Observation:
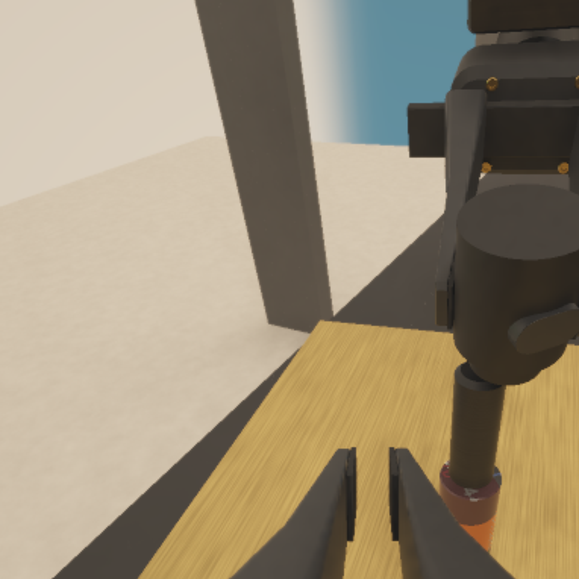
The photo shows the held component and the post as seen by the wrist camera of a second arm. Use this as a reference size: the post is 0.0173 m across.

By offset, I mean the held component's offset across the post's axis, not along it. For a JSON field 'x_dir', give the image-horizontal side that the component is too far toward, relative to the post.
right

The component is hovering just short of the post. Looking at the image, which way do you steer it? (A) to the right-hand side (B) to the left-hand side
B

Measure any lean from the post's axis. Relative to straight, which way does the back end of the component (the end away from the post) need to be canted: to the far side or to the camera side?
Far side

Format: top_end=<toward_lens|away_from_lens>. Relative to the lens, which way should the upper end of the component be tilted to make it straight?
top_end=away_from_lens
